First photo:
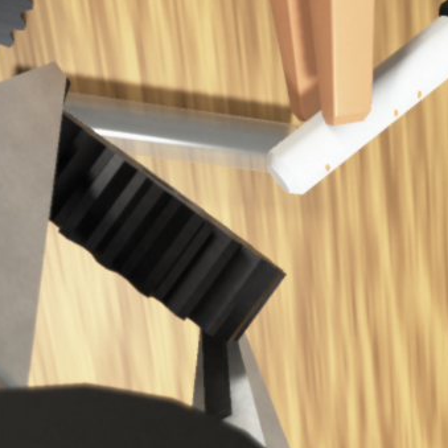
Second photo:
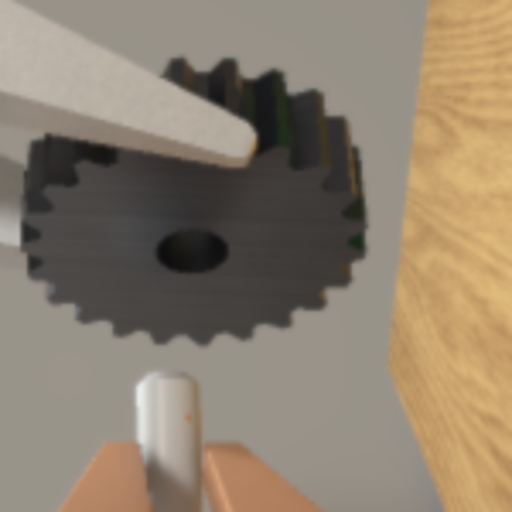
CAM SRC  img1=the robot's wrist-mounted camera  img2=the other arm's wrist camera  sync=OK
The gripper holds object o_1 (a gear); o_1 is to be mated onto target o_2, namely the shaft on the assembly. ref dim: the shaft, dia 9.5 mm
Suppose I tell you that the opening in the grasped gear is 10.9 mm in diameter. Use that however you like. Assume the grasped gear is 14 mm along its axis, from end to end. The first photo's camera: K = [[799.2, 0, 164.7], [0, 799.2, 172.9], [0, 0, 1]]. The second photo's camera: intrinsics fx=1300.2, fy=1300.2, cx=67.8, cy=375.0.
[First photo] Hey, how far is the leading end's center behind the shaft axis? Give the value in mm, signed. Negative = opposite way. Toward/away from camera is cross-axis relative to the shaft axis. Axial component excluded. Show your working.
The first photo: leading end at [166, 186], shaft at [278, 178]
The second photo: leading end at [192, 252], shaft at [168, 376]
Let g be the gap along the axis, d the offset away from the first photo's camera, and s the offset downward in the first photo
s ≈ -11.0 mm
In the first photo it looks 15.8 mm out along the axis: 0.98 g + 0.19 d + 0.01 s = 15.8
In the second photo it looks 3.9 mm across the axis (right is positive): 0.94 d - 0.34 s = 3.9
Solving: g = 16.2 mm, d = 0.2 mm
Answer: 0.2
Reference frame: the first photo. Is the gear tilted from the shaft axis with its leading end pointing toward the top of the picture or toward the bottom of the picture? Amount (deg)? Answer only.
16 deg up
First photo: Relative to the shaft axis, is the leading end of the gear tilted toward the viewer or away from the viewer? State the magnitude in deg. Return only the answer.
7 deg toward
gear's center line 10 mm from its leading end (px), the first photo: [133, 232]
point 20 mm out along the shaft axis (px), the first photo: [188, 249]
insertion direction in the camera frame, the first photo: [0.79, -0.61, 0.09]
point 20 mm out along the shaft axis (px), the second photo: [165, 252]
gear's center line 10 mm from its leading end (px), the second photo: [191, 199]
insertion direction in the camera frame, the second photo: [0.00, 0.97, -0.26]
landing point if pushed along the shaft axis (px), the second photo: [194, 357]
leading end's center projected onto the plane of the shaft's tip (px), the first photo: [238, 129]
